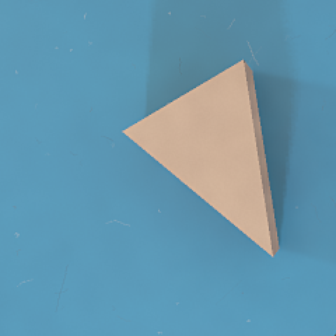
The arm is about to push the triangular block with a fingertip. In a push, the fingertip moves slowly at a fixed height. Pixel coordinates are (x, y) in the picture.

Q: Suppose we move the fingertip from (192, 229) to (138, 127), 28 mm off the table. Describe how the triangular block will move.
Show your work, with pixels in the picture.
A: In the picture, it goes mostly up.
The center of mass is at (218, 148). Projected to the push's height, it's at (214, 147).
The push's line passes left of the center of mass.
Pushing up, left of the center of mass, turns it clockwise.
Answer: It slides, and turns clockwise by about 15° (seen from above).
